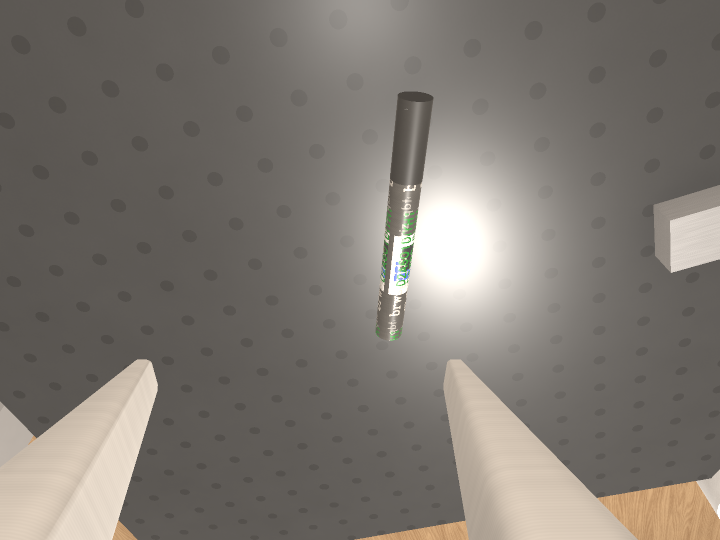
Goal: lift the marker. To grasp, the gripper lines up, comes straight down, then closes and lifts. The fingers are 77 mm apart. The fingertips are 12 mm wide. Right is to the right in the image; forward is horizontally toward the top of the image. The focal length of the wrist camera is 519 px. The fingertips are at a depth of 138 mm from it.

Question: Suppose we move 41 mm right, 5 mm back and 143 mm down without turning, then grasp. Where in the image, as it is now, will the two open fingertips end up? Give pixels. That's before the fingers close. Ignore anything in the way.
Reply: [324, 169] and [478, 171]

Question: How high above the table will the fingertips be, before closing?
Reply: 3 mm

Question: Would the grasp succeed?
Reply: Yes
